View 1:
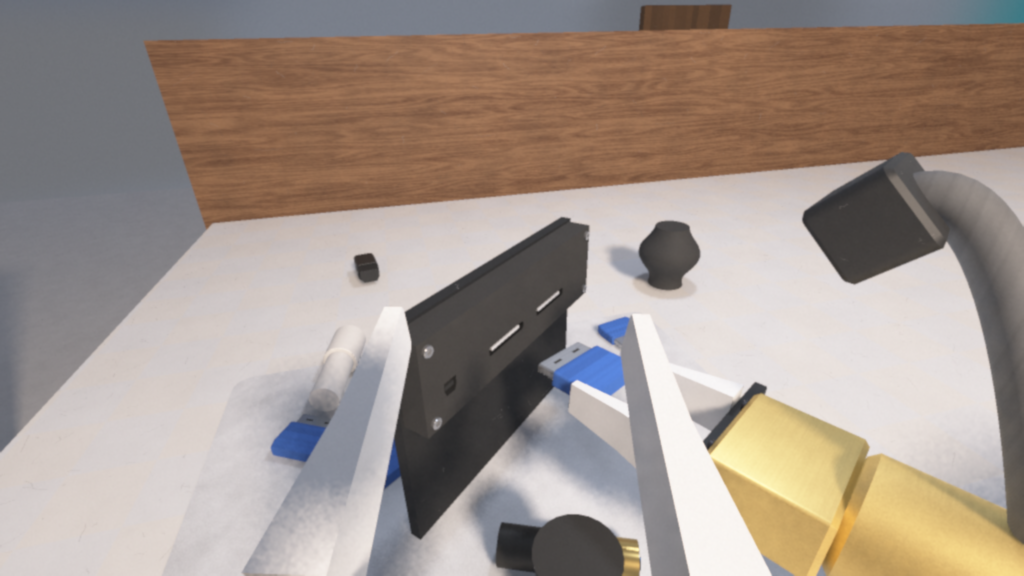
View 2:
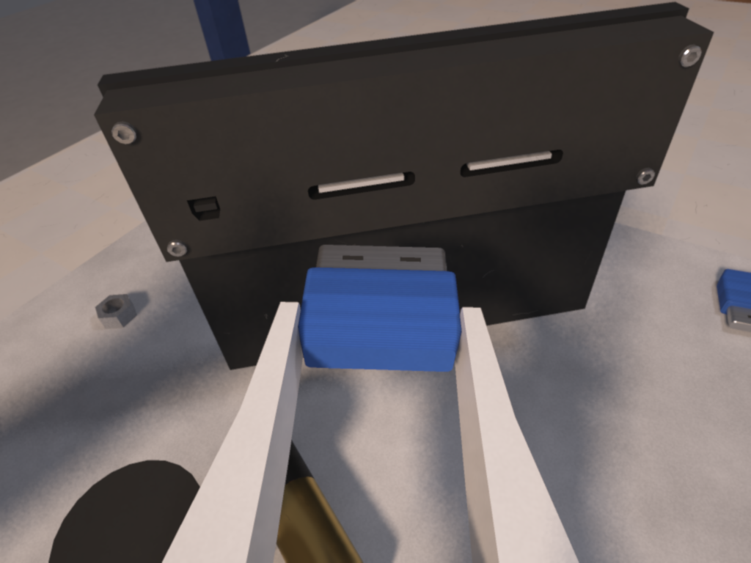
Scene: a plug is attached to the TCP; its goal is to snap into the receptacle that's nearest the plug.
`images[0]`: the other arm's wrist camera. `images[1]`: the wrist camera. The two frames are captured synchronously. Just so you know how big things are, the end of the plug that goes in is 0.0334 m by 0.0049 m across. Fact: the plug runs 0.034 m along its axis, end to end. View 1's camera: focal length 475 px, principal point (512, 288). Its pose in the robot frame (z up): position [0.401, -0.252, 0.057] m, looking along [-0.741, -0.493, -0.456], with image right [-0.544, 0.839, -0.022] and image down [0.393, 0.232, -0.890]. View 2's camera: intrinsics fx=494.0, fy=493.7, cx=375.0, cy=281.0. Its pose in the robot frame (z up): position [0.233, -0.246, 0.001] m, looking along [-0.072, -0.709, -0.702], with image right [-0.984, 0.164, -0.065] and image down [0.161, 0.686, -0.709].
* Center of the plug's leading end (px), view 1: (558, 355)
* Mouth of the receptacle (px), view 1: (507, 337)
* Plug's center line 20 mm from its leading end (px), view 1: (590, 372)
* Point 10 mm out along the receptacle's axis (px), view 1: (522, 343)
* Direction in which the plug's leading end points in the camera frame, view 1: [-0.72, -0.32, 0.62]
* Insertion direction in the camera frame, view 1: [-0.84, -0.23, 0.49]
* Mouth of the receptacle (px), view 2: (362, 185)
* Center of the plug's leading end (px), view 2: (381, 252)
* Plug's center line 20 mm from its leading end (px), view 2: (380, 309)
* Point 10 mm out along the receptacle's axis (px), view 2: (367, 204)
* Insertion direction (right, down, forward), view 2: [-0.16, -0.69, 0.71]
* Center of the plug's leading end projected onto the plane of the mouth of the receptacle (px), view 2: (364, 187)
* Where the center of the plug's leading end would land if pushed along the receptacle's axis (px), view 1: (507, 338)

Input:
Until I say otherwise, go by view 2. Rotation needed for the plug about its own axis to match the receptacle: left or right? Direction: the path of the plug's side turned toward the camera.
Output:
Left

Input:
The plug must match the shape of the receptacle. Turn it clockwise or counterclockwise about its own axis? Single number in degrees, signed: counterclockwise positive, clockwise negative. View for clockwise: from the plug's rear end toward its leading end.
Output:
4

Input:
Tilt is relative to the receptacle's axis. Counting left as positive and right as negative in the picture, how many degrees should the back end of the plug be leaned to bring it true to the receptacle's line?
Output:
-11°

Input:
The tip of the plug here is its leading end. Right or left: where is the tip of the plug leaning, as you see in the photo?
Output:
right

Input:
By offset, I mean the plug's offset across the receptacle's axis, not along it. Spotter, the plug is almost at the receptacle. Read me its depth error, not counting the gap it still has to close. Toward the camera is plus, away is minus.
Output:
-1 mm

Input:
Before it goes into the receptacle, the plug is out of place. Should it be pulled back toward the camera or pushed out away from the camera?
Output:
Pulled back
